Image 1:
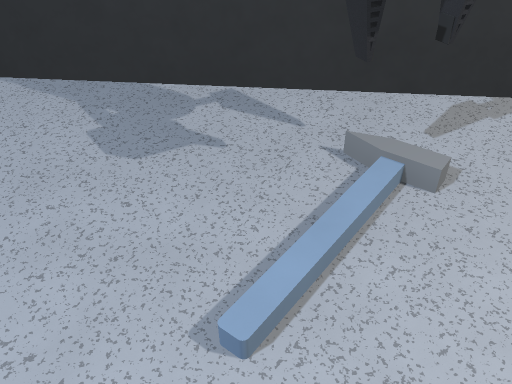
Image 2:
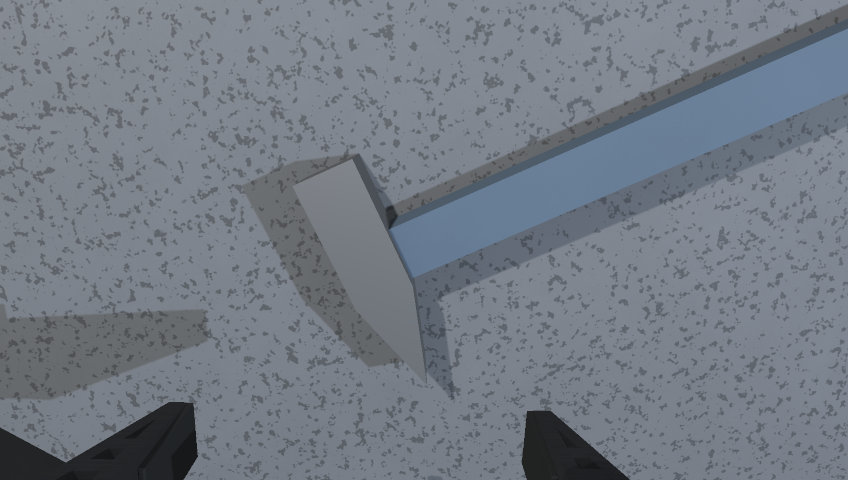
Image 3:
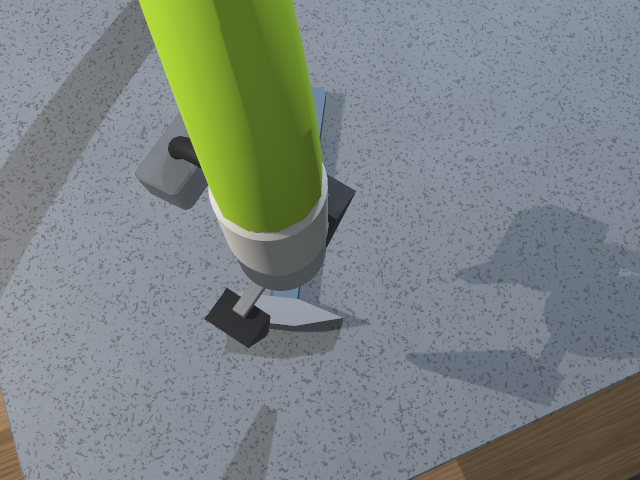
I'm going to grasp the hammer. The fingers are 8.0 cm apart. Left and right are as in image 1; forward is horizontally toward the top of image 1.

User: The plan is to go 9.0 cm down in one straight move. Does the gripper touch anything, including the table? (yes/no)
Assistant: no
